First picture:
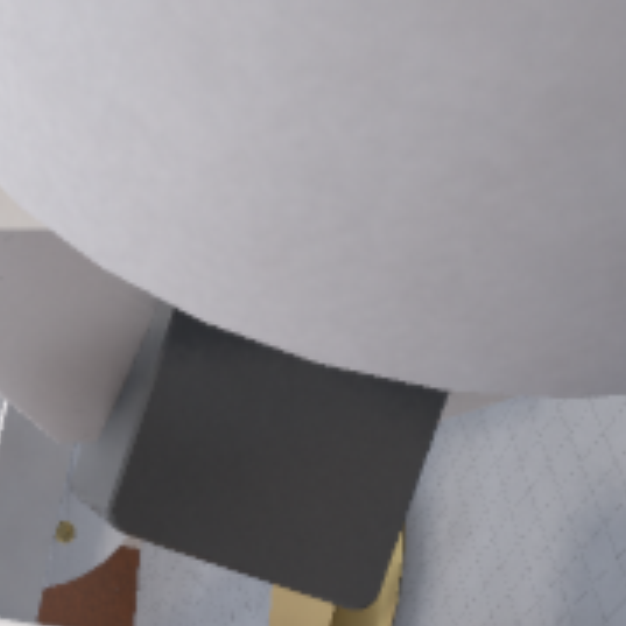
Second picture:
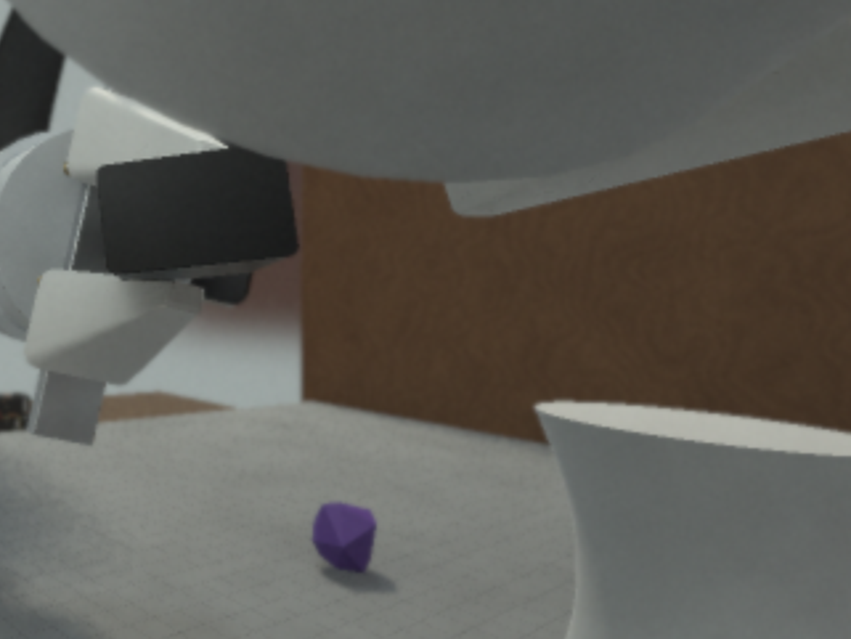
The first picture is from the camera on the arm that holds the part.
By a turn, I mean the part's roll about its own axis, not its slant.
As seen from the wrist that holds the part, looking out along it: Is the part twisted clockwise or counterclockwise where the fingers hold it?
clockwise
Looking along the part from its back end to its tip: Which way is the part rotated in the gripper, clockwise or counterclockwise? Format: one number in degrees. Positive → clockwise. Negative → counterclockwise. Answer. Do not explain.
18
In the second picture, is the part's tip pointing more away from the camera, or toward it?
toward
